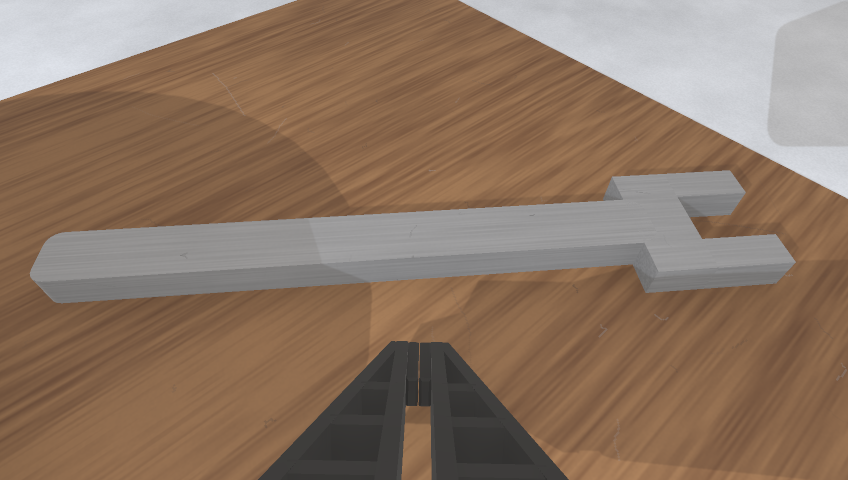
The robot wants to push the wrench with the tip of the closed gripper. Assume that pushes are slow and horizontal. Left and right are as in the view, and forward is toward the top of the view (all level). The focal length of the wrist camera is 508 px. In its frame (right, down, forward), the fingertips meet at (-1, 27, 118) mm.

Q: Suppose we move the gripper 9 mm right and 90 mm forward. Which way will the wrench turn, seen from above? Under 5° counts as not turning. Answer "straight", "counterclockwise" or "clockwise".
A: clockwise
